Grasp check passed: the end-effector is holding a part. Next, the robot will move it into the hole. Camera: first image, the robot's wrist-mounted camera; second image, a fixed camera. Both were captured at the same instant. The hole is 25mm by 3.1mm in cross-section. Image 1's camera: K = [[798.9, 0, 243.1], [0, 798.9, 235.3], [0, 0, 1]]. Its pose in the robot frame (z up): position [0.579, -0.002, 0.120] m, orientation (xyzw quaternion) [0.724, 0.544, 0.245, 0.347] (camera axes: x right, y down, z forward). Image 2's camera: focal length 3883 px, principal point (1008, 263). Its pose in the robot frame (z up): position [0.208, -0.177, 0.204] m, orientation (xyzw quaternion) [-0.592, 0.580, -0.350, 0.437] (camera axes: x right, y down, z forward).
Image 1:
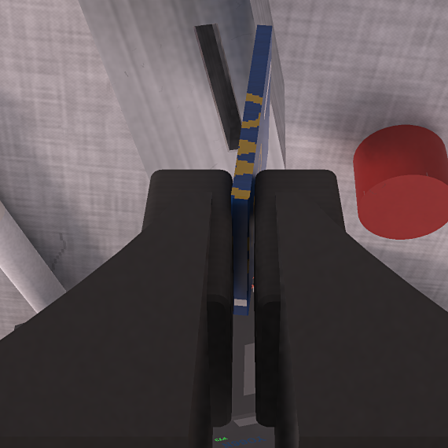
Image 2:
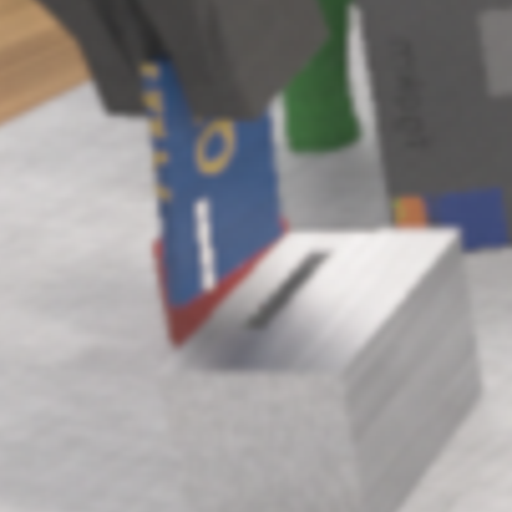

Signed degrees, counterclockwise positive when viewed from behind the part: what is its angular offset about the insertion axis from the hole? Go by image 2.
-11
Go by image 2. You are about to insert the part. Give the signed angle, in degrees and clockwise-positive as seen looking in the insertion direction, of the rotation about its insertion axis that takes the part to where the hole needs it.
-11°
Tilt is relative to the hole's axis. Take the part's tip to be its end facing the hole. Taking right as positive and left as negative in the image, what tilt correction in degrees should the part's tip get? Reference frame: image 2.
4°
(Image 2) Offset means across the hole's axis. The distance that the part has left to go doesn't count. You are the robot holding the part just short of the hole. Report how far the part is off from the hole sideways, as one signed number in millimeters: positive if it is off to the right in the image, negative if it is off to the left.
-7.0 mm
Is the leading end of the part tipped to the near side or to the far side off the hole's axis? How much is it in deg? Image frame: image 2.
2° to the far side
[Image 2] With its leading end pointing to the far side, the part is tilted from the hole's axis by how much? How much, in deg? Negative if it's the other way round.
2
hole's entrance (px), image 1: (223, 92)
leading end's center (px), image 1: (263, 91)
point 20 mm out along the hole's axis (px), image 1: (217, 187)
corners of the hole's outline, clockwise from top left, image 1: (195, 27), (215, 24), (247, 149), (229, 151)
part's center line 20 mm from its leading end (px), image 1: (249, 190)
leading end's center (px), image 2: (226, 271)
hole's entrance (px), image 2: (286, 289)
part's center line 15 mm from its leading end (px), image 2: (215, 161)
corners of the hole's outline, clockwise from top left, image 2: (310, 252), (332, 252), (262, 328), (239, 329)
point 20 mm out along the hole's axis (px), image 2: (261, 143)
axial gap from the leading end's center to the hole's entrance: 3.6 mm
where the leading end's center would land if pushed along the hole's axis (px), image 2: (231, 297)
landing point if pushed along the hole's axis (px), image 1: (263, 76)
